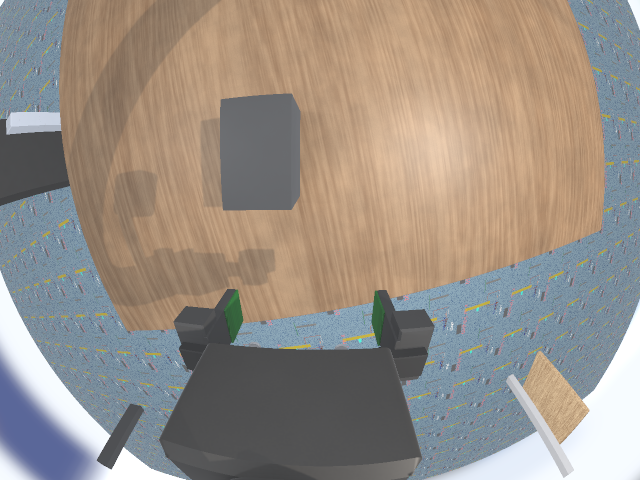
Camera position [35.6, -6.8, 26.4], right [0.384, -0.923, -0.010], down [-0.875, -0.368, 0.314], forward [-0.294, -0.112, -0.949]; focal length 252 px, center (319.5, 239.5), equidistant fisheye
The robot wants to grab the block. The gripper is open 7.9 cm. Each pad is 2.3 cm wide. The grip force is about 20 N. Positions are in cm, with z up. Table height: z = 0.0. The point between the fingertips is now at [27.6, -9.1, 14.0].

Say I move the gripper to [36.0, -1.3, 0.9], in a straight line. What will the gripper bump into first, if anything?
The block

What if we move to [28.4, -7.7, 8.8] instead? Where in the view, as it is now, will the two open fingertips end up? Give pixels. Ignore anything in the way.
[245, 254] and [348, 254]

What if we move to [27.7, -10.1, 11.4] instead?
[264, 288] and [378, 288]

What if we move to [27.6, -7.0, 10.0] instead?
[230, 265] and [336, 266]

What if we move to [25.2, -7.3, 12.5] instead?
[215, 309] and [327, 313]
